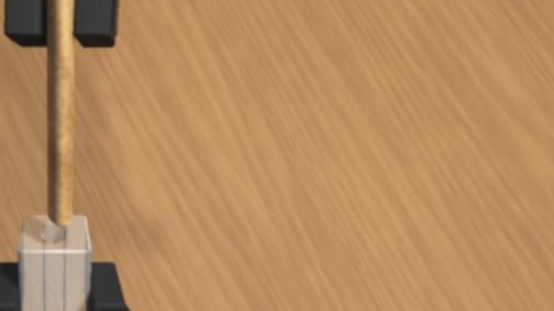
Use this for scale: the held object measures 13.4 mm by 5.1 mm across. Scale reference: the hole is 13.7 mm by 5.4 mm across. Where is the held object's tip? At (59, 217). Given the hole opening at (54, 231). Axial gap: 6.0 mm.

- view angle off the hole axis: 70 degrees
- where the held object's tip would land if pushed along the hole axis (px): (59, 243)
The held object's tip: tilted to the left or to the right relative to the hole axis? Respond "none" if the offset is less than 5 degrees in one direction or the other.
none
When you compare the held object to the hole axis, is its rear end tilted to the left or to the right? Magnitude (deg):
0 degrees
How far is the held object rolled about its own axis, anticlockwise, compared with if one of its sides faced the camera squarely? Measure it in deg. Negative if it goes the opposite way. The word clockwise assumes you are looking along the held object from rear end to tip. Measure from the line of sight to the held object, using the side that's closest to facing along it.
6
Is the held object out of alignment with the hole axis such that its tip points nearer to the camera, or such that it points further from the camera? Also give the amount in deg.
0 degrees
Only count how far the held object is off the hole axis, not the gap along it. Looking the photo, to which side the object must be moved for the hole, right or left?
Left
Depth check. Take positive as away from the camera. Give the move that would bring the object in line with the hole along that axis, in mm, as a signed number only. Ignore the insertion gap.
+7.6
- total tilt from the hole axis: 0 degrees
